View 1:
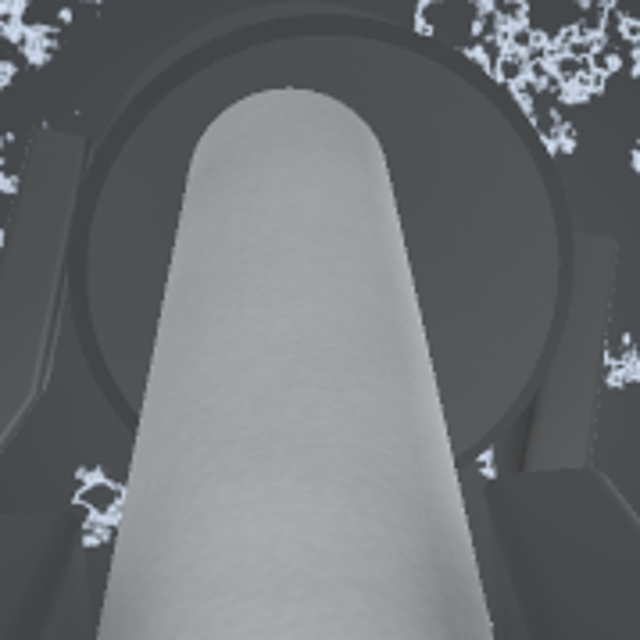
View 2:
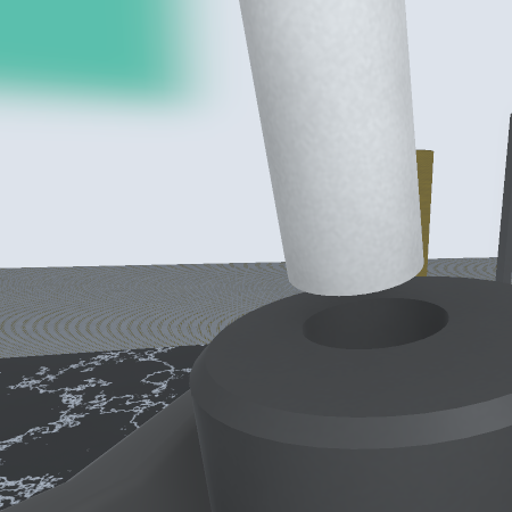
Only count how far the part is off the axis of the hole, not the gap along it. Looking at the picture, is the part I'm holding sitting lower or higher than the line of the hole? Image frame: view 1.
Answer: higher

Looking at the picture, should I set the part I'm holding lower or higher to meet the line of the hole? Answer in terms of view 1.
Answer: lower

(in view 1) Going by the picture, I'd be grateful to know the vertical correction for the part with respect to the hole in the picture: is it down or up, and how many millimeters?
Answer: Down, 7.2 mm

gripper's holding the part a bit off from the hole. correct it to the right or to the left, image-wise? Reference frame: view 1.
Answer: to the right

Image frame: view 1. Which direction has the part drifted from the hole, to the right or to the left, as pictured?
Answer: It has drifted to the left.

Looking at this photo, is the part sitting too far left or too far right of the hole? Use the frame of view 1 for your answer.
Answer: It's sitting too far left.

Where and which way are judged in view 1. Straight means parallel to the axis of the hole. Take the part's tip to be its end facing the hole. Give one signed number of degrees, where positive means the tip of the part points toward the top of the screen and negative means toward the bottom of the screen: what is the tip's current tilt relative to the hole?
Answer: 7.5

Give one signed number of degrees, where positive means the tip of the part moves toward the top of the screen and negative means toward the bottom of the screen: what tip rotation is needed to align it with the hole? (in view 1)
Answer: -7.5

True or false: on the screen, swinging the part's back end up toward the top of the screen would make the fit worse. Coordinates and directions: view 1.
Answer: False

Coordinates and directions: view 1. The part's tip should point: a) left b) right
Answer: a
